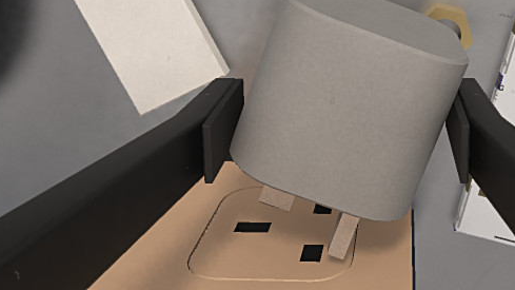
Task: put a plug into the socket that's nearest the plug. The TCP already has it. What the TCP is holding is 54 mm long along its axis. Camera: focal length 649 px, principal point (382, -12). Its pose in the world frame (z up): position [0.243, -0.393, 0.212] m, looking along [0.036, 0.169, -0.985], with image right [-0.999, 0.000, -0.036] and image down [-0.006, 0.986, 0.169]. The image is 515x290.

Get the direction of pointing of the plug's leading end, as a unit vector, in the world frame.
[0.35, 0.94, 0.02]
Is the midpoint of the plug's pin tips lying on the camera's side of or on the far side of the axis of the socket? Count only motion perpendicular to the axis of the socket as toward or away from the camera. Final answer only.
camera's side
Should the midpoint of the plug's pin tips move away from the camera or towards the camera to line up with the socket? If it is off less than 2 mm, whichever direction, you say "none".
away
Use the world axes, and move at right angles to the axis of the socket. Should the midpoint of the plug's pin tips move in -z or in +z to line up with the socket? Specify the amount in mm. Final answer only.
-z, 4.1 mm
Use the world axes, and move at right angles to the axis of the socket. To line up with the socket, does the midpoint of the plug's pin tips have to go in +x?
yes
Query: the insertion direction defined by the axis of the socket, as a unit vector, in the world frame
[0.00, 1.00, 0.00]
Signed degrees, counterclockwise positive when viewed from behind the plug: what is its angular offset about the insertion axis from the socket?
+2
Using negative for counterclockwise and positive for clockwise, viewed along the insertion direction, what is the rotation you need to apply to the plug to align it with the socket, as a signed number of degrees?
+2°
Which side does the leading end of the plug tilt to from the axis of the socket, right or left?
left
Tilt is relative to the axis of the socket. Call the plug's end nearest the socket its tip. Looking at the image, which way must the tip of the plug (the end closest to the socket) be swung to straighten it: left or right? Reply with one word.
right
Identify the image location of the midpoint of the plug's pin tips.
(302, 213)
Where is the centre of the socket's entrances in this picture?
(281, 227)
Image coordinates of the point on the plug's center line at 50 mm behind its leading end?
(372, 30)
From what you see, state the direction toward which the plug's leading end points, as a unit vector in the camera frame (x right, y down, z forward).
[-0.35, 0.92, 0.15]
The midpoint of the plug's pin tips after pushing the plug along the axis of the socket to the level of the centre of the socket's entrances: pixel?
(303, 236)
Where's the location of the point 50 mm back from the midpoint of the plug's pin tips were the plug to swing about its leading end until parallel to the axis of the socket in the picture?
(298, 18)
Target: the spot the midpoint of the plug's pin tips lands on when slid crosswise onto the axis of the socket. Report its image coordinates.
(280, 205)
